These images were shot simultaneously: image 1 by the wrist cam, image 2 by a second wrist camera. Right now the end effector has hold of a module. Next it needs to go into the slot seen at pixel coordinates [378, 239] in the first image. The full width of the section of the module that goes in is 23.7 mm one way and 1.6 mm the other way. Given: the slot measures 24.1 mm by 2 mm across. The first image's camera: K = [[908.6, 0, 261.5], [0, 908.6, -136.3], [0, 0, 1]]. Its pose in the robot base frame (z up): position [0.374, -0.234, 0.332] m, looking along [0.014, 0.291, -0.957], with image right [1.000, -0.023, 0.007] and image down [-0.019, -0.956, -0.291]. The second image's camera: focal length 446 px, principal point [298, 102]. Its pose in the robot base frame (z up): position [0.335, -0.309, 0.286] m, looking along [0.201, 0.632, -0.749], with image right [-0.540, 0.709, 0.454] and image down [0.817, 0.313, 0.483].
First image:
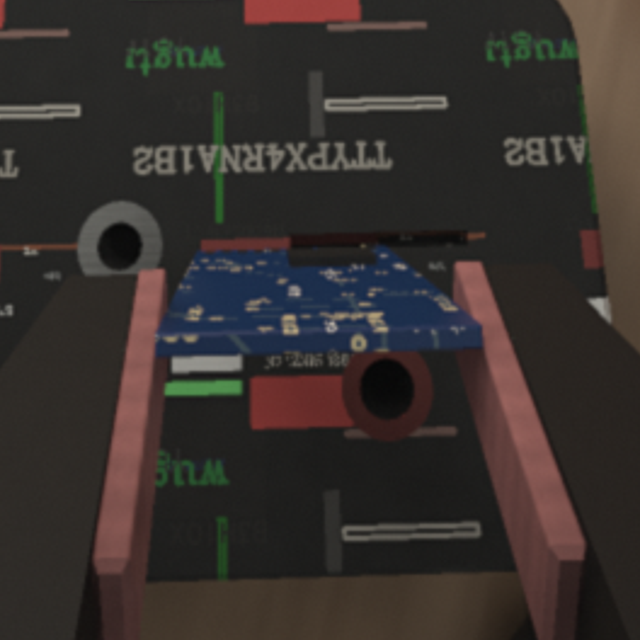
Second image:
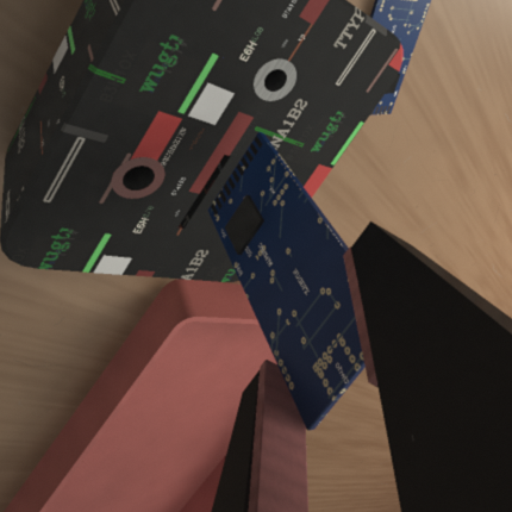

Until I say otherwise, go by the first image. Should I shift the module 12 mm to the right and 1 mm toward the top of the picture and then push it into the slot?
Yes. It's already straight, so go ahead.
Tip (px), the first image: [291, 255]
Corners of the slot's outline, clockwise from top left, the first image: [289, 234], [467, 229], [468, 245], [289, 250]
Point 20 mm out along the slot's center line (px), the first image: [401, 258]
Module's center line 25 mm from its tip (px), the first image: [301, 285]
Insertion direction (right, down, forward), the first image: [-0.01, 0.29, 0.96]
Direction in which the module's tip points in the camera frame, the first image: [-0.01, 0.29, 0.96]
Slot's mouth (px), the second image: [203, 192]
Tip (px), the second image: [235, 172]
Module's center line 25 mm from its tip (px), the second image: [279, 248]
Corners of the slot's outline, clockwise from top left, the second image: [224, 154], [230, 156], [184, 228], [177, 227]
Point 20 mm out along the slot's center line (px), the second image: [230, 249]
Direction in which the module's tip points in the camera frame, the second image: [-0.45, -0.48, 0.75]
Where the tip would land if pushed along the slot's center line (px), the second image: [225, 154]
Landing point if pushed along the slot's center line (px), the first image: [289, 248]
